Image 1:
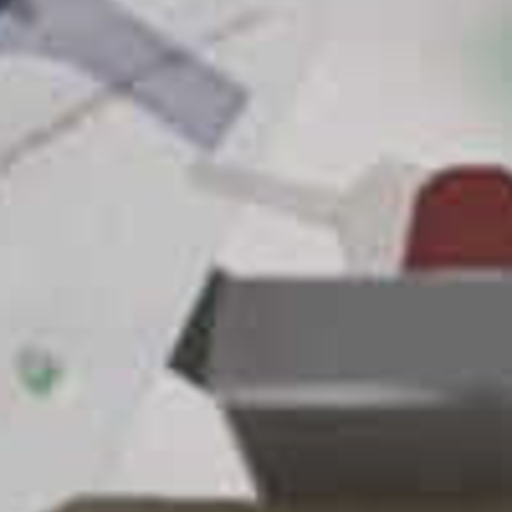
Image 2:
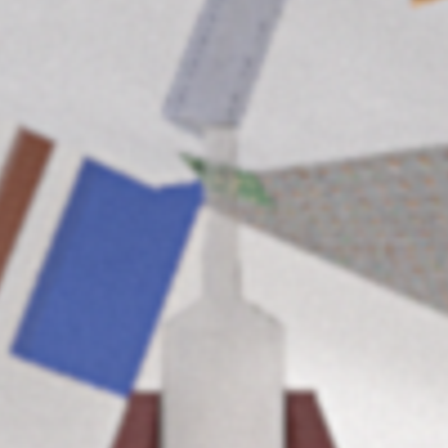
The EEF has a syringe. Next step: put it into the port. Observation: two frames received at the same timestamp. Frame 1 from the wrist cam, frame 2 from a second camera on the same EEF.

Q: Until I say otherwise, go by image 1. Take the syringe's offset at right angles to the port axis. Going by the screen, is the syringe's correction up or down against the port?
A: The correction is up on the screen.

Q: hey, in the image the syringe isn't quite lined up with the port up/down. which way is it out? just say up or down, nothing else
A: down

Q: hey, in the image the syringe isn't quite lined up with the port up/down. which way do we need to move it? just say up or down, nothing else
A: up

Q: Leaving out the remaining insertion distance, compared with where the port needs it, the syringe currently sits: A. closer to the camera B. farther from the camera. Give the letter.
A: A

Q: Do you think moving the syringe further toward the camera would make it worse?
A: Yes

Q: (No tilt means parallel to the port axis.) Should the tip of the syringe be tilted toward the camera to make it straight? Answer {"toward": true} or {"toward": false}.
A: {"toward": true}

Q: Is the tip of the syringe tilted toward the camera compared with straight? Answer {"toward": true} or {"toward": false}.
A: {"toward": false}

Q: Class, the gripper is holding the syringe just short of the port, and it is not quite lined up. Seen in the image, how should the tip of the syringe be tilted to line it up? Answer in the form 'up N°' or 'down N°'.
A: up 16.7°

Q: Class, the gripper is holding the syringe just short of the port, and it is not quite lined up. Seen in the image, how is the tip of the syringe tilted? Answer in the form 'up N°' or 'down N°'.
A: down 16.7°

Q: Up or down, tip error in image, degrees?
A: Down 16.7°
